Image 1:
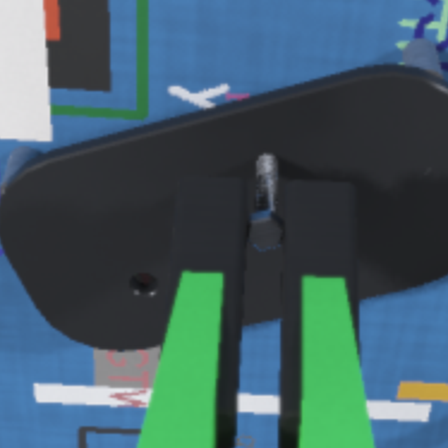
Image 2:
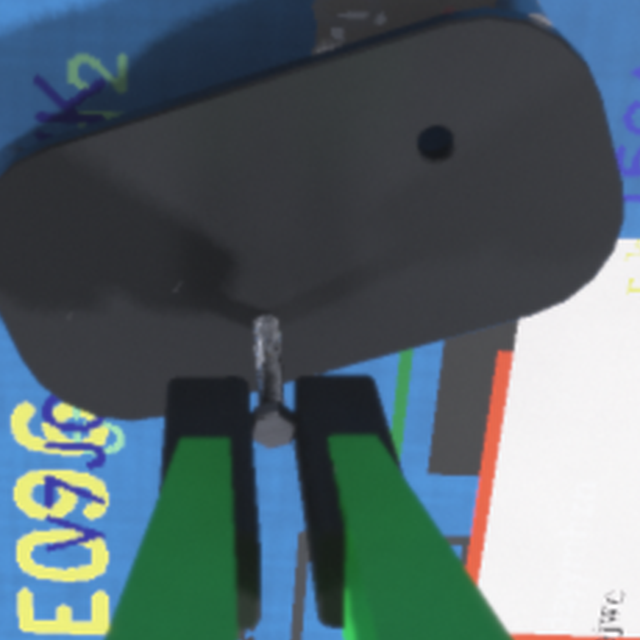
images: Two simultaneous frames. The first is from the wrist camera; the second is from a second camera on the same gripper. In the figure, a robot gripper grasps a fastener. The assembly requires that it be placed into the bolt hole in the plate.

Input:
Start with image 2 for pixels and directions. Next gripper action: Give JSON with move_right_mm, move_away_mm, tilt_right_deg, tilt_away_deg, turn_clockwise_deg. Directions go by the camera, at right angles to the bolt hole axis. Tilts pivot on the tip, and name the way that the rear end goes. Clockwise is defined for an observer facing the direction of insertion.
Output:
{"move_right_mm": 21.9, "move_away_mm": -20.3, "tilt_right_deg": -1, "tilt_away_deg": -4, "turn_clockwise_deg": 0}
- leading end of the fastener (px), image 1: [267, 162]
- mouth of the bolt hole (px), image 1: [144, 284]
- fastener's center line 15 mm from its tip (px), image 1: [265, 217]
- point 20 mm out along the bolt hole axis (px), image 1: [133, 372]
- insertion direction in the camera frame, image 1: [-0.01, -0.67, 0.74]
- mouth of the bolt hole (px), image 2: [435, 143]
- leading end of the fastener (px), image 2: [266, 324]
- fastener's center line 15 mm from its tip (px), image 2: [271, 405]
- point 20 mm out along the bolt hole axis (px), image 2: [460, 229]
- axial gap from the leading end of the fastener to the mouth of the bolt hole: 0.3 mm
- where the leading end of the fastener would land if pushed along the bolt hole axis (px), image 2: [266, 323]
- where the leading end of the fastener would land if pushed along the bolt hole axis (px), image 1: [267, 161]
